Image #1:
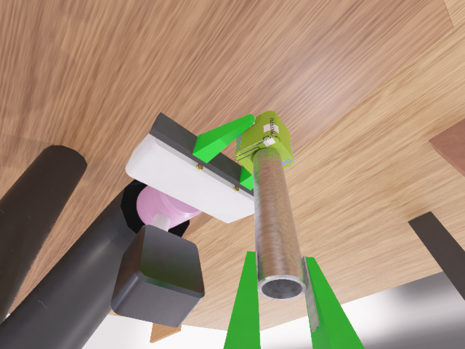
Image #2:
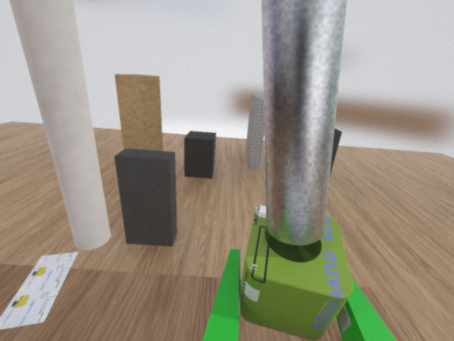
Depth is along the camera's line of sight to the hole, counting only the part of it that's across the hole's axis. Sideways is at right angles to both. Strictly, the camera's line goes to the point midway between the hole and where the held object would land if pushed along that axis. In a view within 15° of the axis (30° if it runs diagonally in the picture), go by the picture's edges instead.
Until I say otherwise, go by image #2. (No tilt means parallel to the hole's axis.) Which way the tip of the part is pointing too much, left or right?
It points too much to the right.

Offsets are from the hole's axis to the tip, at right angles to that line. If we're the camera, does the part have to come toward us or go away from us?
toward us

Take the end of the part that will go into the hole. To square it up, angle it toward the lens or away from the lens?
Away from the lens

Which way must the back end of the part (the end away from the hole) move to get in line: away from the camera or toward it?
Toward it

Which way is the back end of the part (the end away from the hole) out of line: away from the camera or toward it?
Away from the camera
